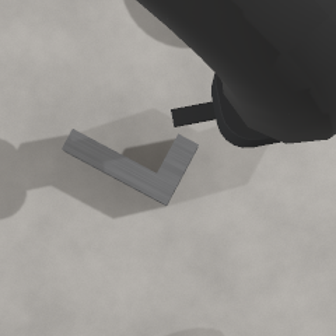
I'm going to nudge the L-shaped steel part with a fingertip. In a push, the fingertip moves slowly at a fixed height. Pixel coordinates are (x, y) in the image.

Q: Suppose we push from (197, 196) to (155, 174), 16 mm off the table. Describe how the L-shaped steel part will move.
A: It slides along with almost no turn.
